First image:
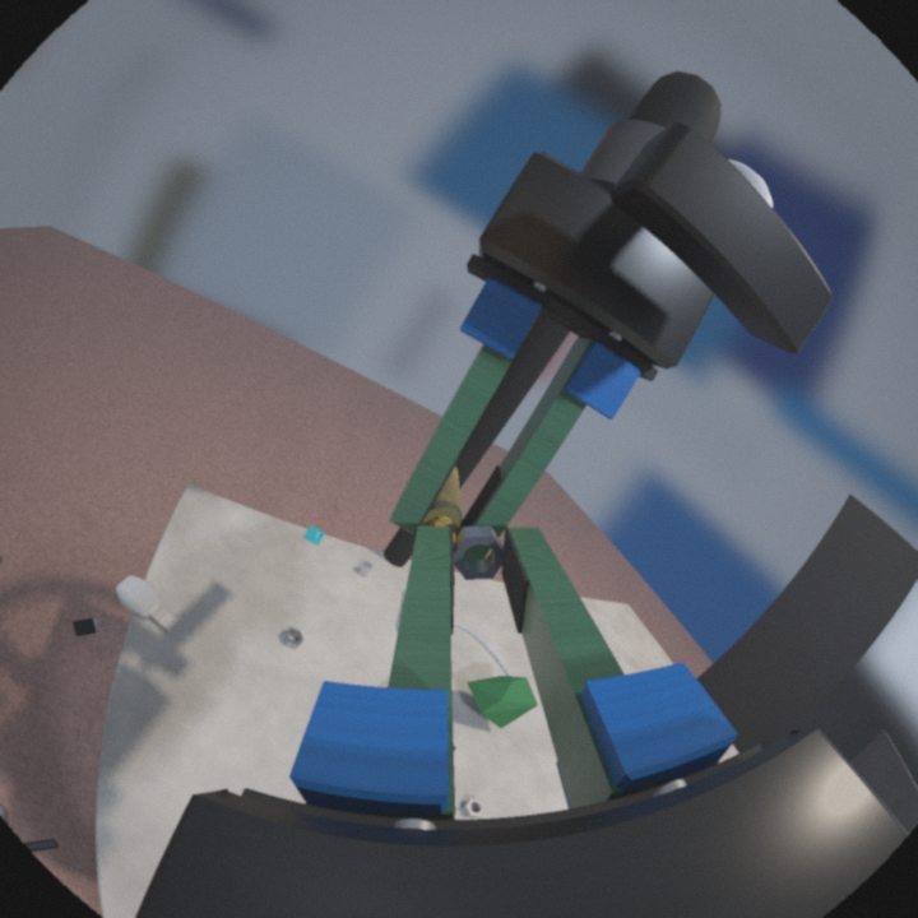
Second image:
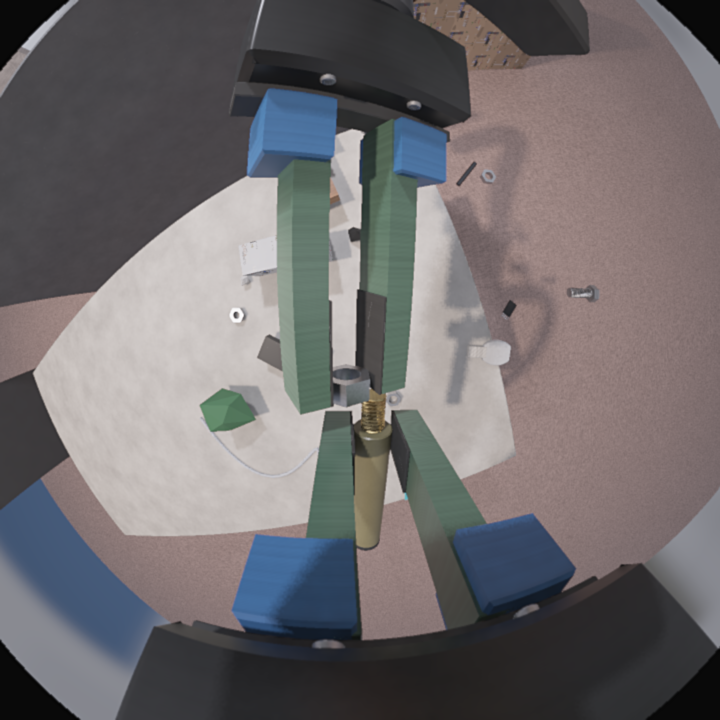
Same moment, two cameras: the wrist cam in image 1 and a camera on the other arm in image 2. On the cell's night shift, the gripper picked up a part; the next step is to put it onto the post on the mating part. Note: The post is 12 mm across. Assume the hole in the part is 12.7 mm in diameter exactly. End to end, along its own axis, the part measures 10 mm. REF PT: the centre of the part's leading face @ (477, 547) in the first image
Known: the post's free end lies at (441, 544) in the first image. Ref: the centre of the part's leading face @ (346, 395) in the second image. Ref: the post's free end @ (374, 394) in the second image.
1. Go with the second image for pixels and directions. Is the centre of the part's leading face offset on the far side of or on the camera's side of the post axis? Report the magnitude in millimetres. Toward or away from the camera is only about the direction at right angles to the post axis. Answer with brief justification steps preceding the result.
The second image: leading end at (346, 395), post at (374, 394)
The first image: leading end at (477, 547), post at (441, 544)
Let g be the gap along the axis, d the offset away from the second image's camera, and s the offset to the right in the second image
s ≈ -12.6 mm
In the second image it looks -1.1 mm out along the axis: 0.88 g + 0.48 d + 0.03 s = -1.1
In the first image it looks 0.6 mm out along the axis: 0.43 g + 0.79 d - 0.43 s = 0.6
Solving: g = 3.6 mm, d = -8.0 mm
=> 8.0 mm to the camera's side
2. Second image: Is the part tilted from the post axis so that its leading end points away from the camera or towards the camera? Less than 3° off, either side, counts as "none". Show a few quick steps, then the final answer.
If it were straight, the part would be seen about 61° from end-on
It's seen about 62° from end-on
Its tail end leans 62 - 61 = 1° away from the camera, so its leading end points towards the camera
=> none
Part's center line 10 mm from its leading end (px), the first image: (479, 558)
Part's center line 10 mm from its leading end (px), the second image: (346, 374)
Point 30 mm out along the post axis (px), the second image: (377, 332)
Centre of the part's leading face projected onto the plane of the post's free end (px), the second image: (346, 402)
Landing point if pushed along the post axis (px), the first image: (476, 543)
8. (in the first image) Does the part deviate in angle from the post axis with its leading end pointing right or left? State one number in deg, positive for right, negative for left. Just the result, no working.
0
